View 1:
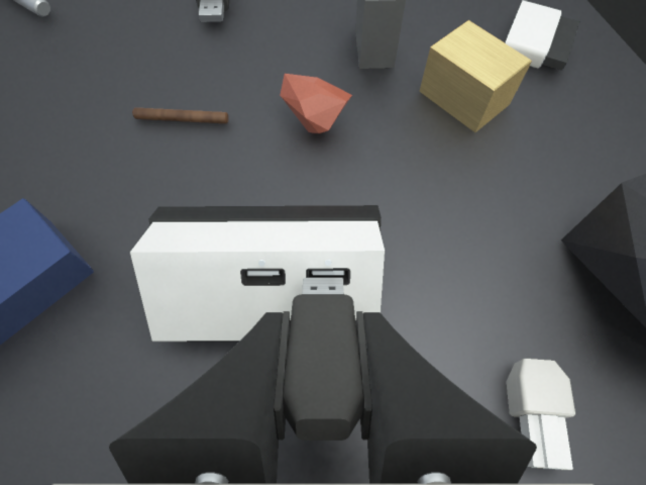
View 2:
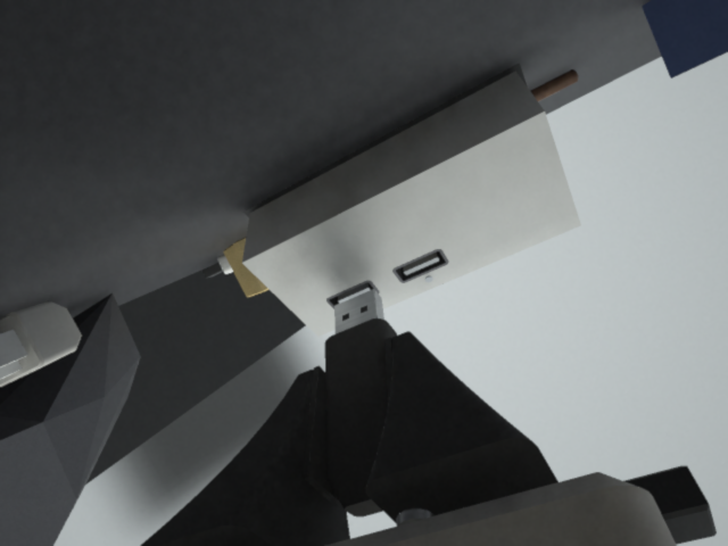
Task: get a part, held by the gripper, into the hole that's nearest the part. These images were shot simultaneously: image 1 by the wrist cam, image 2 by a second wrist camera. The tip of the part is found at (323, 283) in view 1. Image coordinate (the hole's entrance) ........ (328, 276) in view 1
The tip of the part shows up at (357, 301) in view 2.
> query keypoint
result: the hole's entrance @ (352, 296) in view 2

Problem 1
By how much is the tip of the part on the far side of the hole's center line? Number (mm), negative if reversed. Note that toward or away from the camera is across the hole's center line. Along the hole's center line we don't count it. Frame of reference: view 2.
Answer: -1.1
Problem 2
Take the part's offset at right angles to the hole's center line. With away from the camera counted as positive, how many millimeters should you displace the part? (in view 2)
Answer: 1.1 mm
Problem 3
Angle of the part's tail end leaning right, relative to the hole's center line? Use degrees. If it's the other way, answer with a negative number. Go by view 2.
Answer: 0
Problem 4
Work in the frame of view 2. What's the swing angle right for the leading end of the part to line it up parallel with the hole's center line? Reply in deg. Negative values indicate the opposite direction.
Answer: 0
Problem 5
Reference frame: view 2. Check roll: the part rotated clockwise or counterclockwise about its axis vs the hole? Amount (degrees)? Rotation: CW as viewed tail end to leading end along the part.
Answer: 0°
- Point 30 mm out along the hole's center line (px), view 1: (329, 342)
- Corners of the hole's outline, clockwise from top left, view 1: (307, 270), (348, 269), (347, 283), (308, 283)
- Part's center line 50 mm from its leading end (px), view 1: (323, 421)
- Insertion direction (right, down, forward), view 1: [0.00, -0.48, 0.88]
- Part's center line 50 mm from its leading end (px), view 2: (373, 494)
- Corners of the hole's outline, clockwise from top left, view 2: (328, 299), (368, 281), (377, 292), (337, 309)
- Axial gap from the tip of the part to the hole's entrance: 3.2 mm
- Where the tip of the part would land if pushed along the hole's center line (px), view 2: (357, 293)
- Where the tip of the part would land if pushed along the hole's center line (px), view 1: (323, 277)
